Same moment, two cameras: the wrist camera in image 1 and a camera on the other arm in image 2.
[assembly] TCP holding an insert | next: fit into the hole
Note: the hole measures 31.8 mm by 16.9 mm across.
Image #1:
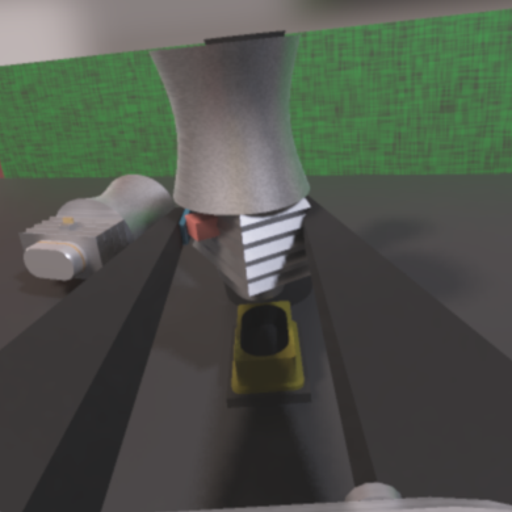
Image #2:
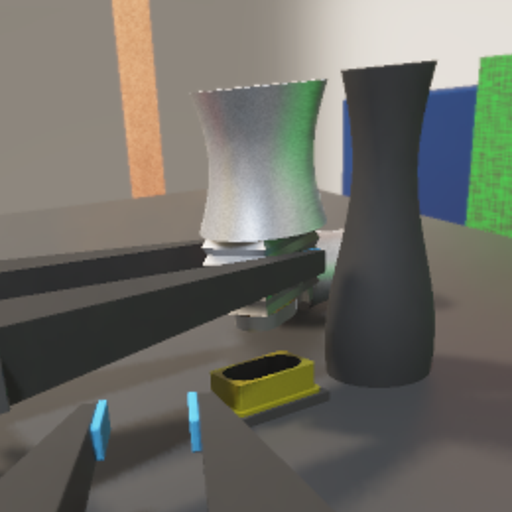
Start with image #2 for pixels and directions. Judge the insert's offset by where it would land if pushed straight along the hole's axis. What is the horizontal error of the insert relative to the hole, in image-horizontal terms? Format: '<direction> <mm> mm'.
right 2 mm
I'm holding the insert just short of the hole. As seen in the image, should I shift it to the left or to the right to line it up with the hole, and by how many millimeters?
To the left, 2 mm
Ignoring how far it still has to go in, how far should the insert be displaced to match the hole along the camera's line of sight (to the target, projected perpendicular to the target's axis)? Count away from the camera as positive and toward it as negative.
-6 mm
